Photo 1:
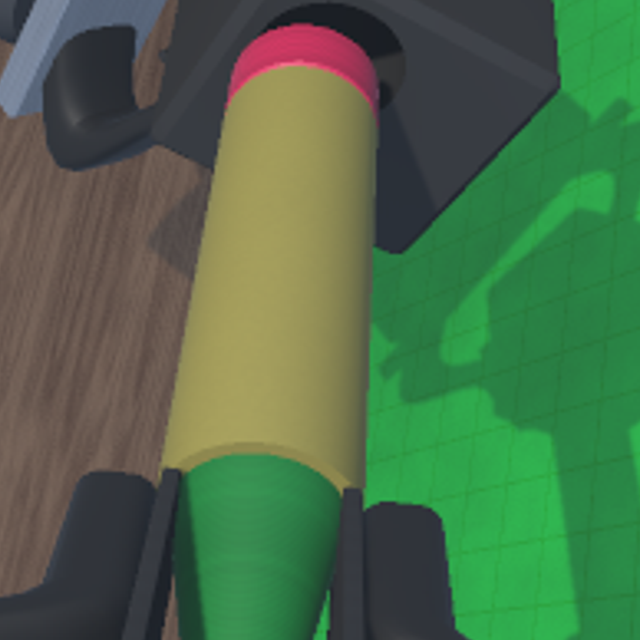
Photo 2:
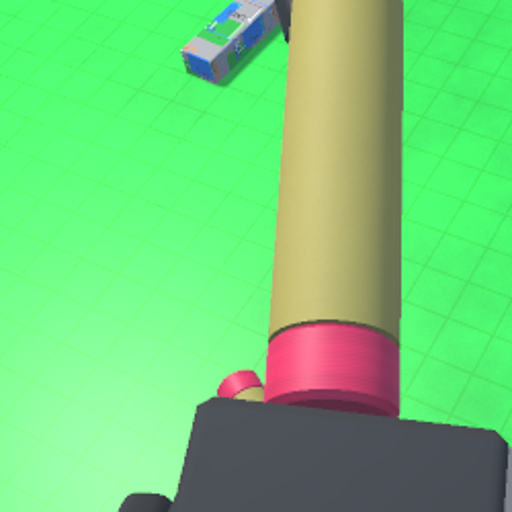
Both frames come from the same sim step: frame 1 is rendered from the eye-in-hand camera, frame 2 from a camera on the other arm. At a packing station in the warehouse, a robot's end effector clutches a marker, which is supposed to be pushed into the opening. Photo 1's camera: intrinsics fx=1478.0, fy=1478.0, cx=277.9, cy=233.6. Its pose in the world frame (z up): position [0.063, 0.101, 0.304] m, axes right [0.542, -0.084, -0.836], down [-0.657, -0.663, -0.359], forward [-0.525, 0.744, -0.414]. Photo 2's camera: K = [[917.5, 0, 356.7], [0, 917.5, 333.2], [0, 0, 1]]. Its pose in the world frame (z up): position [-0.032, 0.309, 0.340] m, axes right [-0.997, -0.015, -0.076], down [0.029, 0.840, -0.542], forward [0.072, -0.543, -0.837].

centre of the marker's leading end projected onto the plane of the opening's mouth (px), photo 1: [306, 72]
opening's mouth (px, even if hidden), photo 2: [311, 439]
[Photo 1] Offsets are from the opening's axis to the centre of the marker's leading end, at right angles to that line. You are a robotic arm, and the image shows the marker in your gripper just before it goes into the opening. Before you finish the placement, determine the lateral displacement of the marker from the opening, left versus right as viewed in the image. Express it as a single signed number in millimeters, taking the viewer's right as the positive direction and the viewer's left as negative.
-3 mm
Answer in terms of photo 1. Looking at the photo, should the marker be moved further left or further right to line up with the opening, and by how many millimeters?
Further right, 3 mm
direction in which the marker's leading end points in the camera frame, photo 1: [0.07, -0.61, 0.79]
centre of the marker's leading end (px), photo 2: [331, 419]
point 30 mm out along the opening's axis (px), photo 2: [343, 251]
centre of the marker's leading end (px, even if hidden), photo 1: [305, 85]
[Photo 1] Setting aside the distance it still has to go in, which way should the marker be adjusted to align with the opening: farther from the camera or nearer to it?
Nearer
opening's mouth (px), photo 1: [328, 65]
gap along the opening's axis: 3 mm
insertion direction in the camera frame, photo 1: [0.08, -0.70, 0.71]
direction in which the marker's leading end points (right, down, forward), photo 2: [-0.03, 0.92, -0.39]
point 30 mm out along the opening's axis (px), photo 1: [314, 233]
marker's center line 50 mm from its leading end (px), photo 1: [275, 354]
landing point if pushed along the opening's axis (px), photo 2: [328, 437]
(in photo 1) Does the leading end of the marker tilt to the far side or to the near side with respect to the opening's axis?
far side
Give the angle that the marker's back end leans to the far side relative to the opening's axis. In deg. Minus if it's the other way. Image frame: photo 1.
-7.1
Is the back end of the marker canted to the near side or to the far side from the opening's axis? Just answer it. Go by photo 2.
near side
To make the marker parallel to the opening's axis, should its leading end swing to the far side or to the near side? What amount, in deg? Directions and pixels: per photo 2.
near side, 2.5°
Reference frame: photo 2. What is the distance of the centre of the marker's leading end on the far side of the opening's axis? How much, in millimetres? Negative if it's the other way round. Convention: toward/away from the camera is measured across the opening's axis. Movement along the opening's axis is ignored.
-2
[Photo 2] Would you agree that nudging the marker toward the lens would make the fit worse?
Yes
